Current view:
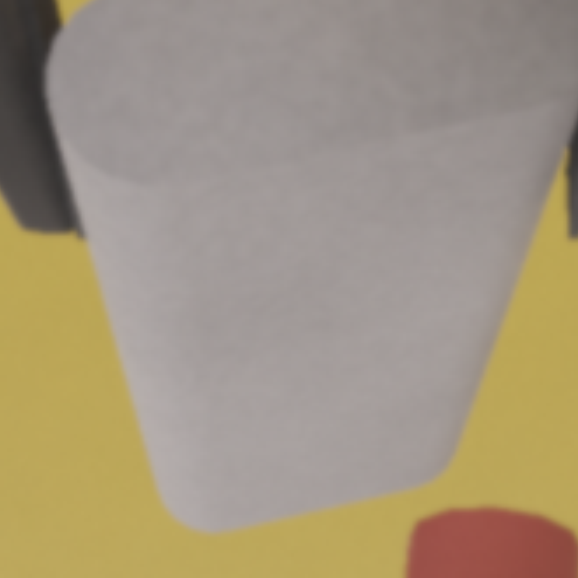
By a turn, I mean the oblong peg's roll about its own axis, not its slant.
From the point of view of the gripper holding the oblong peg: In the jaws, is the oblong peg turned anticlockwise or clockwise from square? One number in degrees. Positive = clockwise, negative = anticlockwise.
-14
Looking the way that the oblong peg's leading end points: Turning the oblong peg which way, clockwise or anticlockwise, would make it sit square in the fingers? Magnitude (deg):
14° clockwise
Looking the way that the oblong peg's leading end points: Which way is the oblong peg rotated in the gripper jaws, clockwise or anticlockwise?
Anticlockwise
